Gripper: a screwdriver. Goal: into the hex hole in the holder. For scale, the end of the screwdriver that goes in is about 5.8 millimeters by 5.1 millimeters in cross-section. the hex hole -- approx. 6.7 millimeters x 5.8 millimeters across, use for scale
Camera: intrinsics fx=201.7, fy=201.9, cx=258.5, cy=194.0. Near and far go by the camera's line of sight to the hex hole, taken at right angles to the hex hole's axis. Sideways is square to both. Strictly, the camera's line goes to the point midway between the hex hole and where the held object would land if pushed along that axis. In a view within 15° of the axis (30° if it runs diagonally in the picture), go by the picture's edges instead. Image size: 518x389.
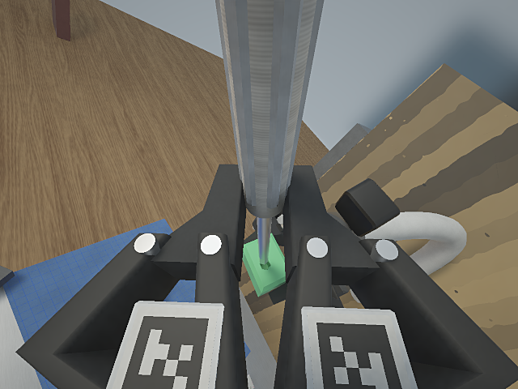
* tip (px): (263, 260)
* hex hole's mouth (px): (265, 264)
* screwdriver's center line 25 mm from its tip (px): (263, 245)
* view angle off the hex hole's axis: 17 degrees
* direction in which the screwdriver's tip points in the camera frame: [0.01, 0.57, 0.82]
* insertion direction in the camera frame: [-0.12, 0.55, 0.83]
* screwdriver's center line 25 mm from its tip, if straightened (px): (270, 246)
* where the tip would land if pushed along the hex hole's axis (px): (262, 263)
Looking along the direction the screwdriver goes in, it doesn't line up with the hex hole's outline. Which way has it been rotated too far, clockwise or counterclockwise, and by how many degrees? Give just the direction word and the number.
clockwise 13
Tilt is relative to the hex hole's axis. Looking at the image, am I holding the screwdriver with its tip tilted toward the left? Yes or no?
No
